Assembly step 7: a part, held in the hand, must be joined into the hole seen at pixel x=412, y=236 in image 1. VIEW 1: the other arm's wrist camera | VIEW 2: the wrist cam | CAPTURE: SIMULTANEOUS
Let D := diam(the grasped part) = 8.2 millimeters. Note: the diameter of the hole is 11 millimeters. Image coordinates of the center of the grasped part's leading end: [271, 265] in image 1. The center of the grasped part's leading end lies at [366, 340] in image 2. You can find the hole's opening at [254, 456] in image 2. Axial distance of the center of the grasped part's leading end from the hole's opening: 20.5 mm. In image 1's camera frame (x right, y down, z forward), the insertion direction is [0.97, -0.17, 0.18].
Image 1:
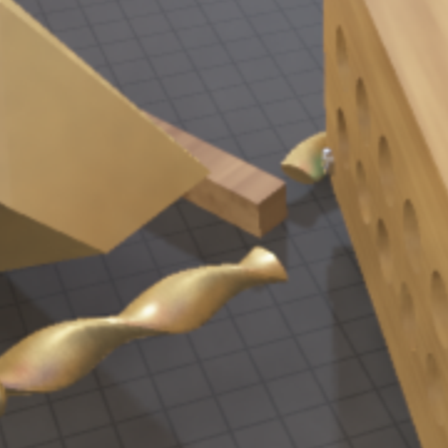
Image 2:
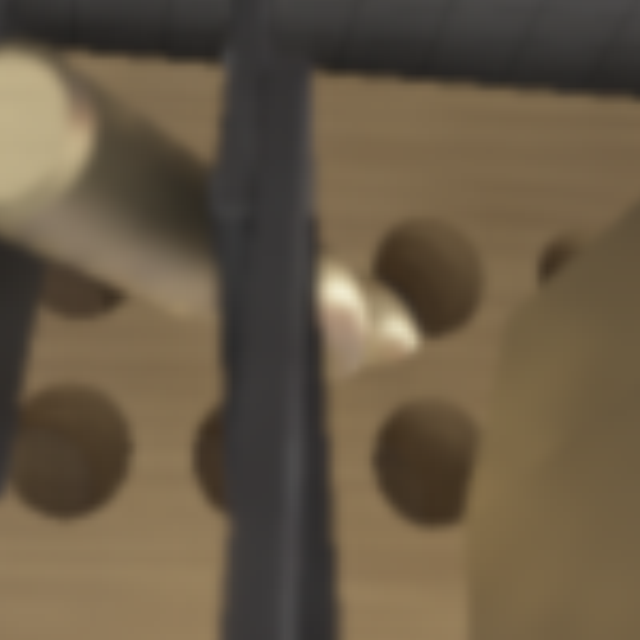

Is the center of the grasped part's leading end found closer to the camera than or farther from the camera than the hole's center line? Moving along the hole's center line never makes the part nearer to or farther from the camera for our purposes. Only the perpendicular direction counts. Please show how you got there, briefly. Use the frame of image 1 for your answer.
Image 1: leading end at [271, 265], hole at [412, 236]
Image 2: leading end at [366, 340], hole at [254, 456]
Let g be the gap along the axis, d the offset away from image 1's camera, and s the offset downward in image 1
s ≈ 1.2 mm
In image 1 it looks 21.4 mm out along the axis: 0.98 g + 0.21 d = 21.4
In image 2 it looks 12.1 mm out along the axis: 0.28 g + 0.96 d - 0.05 s = 12.1
Solving: g = 20.4 mm, d = 6.7 mm
Answer: farther
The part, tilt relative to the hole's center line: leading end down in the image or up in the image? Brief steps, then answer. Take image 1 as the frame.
Leading end at [271, 265]
30 mm back along its center line: [95, 340]
If it were straight, that would be at [66, 293]
The difference has a component of 48.9 px down in the image
At about 7.22 px/mm, that's 48.9 / 7.22 = 6.8 mm
Its rear end leans asin(6.8 / 30) = 13° that way, so its leading end points up in the image
Answer: up
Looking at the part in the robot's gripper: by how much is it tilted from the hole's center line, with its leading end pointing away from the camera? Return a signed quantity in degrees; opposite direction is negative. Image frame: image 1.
25
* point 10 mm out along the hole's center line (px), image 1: [345, 246]
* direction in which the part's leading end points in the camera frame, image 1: [0.74, -0.43, 0.52]
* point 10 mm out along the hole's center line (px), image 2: [282, 433]
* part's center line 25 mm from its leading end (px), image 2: [293, 297]
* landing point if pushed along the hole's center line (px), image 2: [303, 393]
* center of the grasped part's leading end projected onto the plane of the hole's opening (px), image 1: [403, 246]
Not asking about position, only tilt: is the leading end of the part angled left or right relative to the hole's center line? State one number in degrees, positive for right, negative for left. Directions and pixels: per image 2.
27
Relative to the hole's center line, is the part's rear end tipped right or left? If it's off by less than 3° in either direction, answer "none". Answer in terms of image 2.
left
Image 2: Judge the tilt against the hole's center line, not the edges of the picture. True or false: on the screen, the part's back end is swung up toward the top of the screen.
False
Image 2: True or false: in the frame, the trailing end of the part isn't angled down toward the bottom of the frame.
False
